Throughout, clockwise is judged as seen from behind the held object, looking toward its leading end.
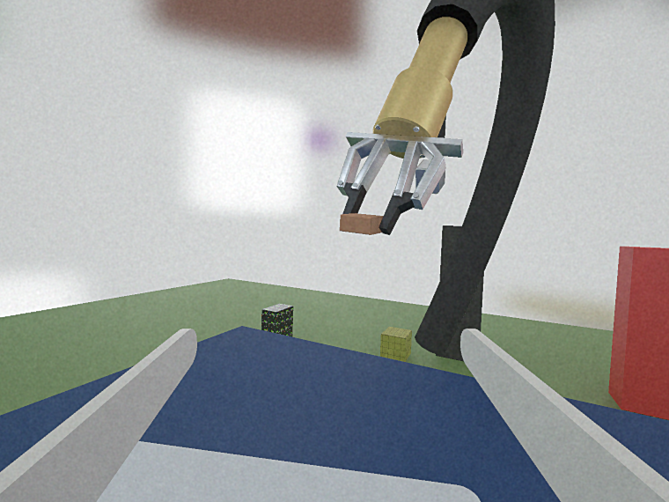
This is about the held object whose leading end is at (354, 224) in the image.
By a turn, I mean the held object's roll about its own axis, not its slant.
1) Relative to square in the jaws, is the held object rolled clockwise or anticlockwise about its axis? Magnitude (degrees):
Clockwise, 6 deg

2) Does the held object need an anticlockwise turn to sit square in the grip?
Yes
